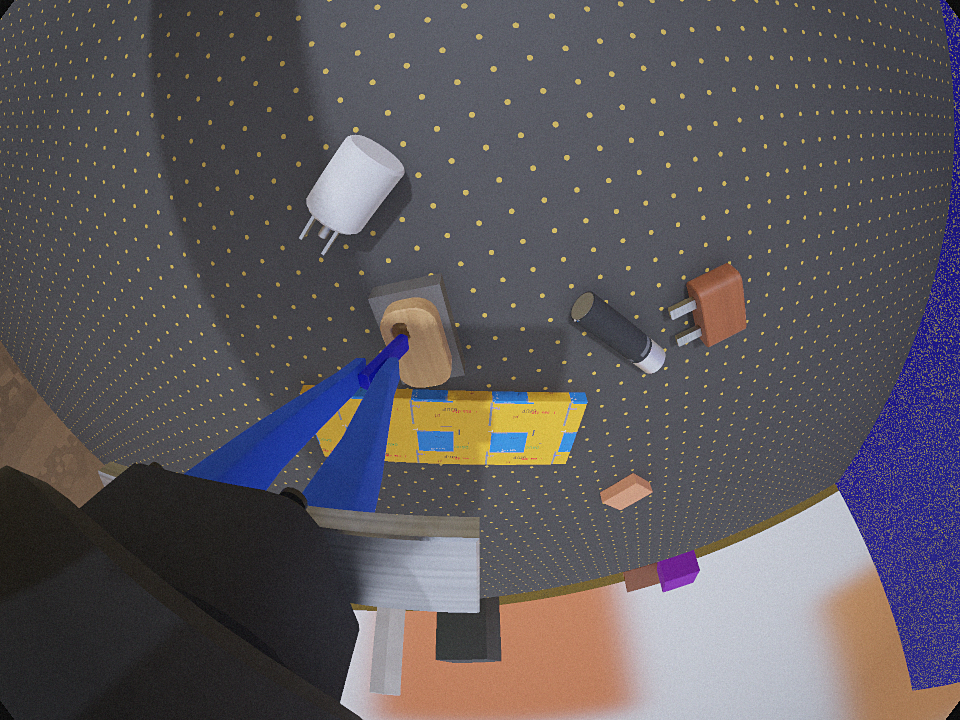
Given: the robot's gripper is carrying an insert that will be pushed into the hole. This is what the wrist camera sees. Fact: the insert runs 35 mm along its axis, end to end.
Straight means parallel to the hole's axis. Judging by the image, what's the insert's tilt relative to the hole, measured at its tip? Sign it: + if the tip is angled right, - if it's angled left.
21°
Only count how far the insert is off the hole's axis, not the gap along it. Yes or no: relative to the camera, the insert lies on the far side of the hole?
Yes
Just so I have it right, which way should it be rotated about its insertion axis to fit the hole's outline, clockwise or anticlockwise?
Anticlockwise
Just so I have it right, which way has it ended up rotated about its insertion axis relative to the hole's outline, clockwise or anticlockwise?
Clockwise
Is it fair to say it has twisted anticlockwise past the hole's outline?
No
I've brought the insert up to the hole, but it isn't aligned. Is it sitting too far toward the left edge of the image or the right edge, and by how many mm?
The right edge, 2.6 mm
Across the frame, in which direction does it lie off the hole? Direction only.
right
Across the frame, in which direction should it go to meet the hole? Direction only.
left
